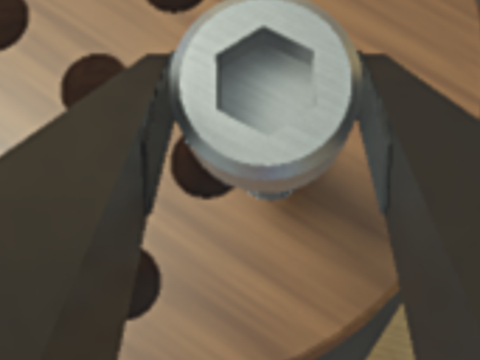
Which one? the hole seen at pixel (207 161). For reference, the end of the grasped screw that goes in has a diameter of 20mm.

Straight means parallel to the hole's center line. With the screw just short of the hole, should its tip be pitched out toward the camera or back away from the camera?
Out toward the camera
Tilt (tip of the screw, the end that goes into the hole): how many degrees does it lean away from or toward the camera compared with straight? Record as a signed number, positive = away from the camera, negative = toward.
8°
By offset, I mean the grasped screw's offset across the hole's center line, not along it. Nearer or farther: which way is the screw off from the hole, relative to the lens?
Nearer
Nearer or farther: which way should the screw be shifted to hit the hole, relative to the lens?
Farther
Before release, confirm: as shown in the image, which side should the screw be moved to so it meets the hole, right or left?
Left
